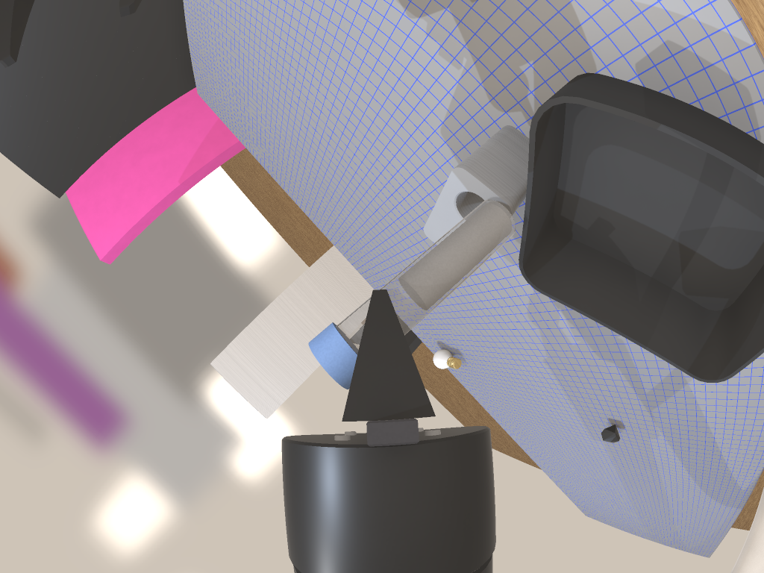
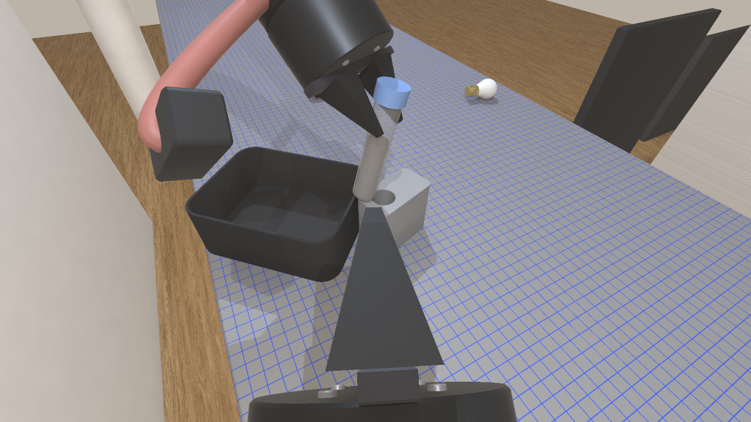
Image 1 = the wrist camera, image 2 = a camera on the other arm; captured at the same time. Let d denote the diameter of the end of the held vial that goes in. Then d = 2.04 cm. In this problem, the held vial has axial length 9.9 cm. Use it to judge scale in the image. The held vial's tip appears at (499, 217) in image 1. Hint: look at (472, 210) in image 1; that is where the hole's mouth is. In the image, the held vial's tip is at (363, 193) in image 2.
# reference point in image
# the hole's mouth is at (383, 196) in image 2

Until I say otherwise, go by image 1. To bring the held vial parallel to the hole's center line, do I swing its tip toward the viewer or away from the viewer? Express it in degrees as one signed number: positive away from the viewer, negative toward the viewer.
12
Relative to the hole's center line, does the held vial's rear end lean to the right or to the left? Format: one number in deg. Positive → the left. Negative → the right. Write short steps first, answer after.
Tip at (499, 217)
50 mm back along its center line: (421, 287)
If it were straight, that would be at (437, 291)
The difference has a component of 14.4 px to the left
At about 2.55 px/mm, that's 14.4 / 2.55 = 5.6 mm
Its rear end leans asin(5.6 / 50) = 6° that way, so its tip points to the right
Answer: 6
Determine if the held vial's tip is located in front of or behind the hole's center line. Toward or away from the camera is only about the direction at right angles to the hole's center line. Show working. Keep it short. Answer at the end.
Image 1: tip at (499, 217), hole at (472, 210)
Image 2: tip at (363, 193), hole at (383, 196)
Let g be the gap along the axis, d the offset away from image 1's camera, and s the offset to the right in image 1
s ≈ 11.7 mm
In image 1 it looks -6.5 mm out along the axis: 0.74 g + 0.67 d - 0.03 s = -6.5
In image 2 it looks -17.4 mm across the axis (right is positive): 0.7 d - 0.71 s = -17.4
Solving: g = 3.5 mm, d = -13.0 mm
Answer: in front
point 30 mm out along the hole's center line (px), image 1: (438, 246)
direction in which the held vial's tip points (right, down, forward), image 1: [0.76, -0.64, 0.13]
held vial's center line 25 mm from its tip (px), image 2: (370, 170)
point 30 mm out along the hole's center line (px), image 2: (384, 169)
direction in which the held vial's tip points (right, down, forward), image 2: [-0.23, 0.74, 0.64]
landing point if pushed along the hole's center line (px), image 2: (363, 196)
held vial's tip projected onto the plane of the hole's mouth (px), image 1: (502, 213)
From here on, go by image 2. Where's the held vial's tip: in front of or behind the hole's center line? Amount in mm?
0.2 mm in front
